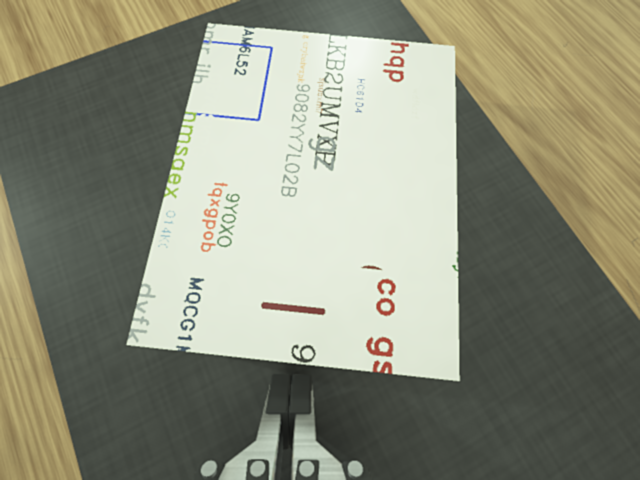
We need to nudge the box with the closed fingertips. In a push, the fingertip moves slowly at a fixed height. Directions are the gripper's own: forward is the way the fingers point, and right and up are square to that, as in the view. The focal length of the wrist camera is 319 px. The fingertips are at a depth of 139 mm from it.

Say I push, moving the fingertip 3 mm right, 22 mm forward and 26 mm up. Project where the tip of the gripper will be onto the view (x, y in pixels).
(301, 311)

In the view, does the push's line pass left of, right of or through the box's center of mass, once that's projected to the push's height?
Through it

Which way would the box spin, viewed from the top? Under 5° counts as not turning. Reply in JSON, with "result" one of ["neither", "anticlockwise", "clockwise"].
{"result": "neither"}

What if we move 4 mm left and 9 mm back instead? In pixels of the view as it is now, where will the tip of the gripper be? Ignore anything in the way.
(280, 410)

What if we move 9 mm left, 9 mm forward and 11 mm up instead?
(273, 357)
